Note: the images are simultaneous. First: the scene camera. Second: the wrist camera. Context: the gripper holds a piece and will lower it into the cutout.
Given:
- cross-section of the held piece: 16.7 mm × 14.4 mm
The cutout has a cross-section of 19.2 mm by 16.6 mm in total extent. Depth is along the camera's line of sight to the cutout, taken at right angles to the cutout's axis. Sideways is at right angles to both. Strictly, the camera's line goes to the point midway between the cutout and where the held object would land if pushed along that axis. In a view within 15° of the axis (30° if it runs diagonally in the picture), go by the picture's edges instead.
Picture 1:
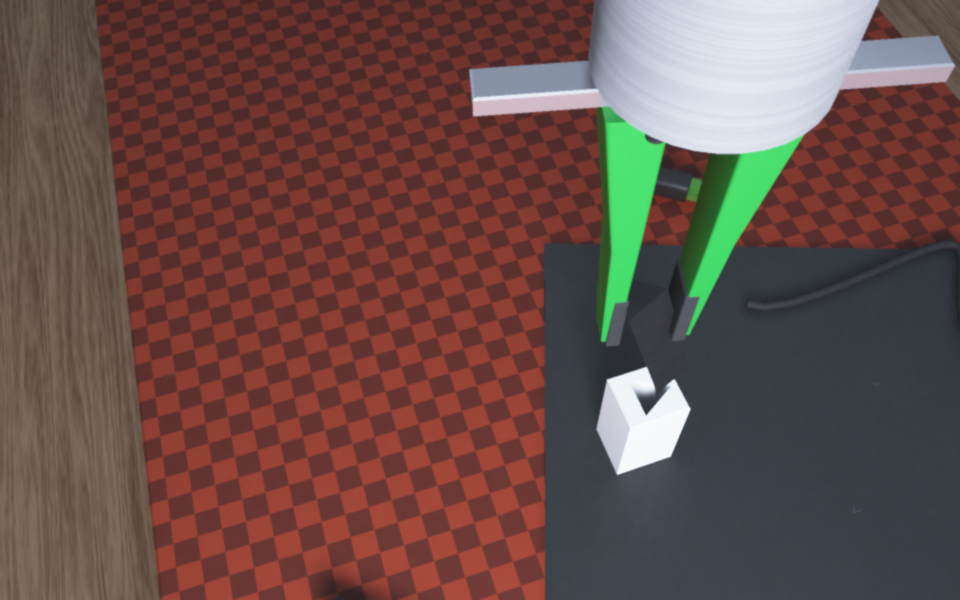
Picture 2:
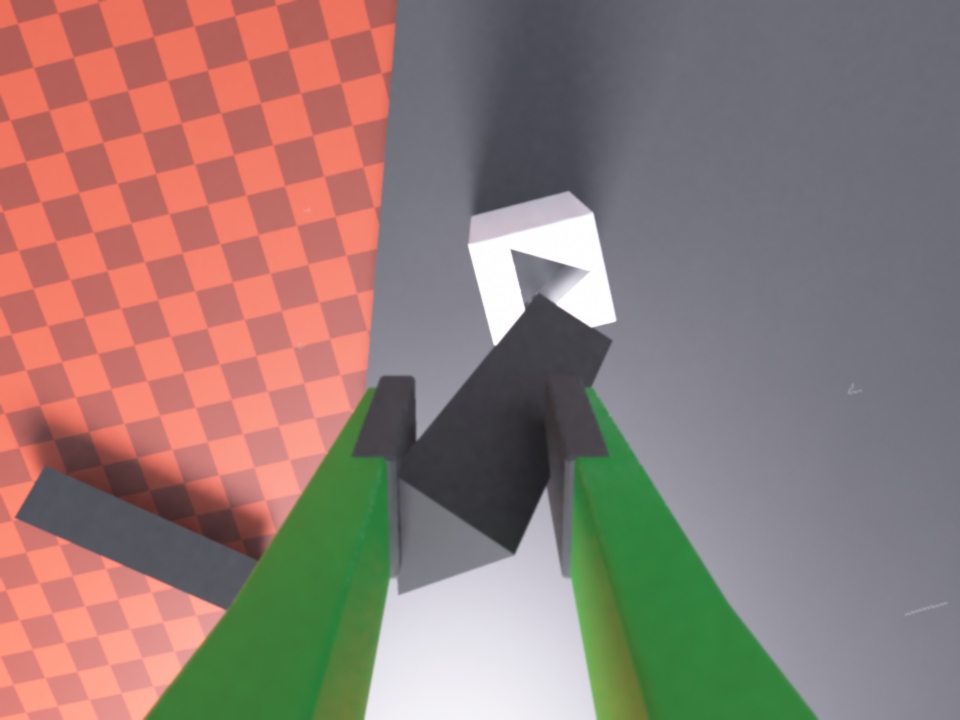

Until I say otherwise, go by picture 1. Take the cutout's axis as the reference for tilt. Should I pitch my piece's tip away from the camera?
No.
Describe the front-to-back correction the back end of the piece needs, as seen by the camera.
Leaning away from the camera
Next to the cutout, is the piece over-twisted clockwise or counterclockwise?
clockwise
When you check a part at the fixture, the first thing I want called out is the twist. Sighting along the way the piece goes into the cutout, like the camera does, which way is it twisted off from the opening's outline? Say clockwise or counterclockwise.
clockwise
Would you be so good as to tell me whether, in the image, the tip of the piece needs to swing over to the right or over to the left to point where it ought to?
It needs to swing 12.7° over to the left.
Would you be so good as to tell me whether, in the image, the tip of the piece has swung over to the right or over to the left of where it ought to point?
It has swung 12.7° over to the right.
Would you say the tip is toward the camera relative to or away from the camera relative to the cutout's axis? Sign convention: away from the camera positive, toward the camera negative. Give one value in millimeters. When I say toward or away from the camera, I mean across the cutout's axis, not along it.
-3.4
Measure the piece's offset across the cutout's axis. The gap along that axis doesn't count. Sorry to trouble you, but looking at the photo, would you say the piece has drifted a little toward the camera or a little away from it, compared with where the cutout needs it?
toward
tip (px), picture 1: (664, 372)
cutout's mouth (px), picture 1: (648, 393)
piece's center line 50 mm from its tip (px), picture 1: (648, 322)
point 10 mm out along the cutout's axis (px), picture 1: (651, 383)
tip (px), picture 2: (562, 335)
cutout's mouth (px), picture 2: (543, 283)
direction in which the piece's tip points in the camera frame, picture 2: [0.29, -0.35, 0.89]
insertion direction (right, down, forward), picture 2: [0.00, -0.28, 0.96]
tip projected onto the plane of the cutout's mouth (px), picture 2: (551, 304)
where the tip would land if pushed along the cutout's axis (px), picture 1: (654, 403)
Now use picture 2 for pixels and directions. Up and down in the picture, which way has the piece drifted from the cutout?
Down
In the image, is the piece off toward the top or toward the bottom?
Bottom
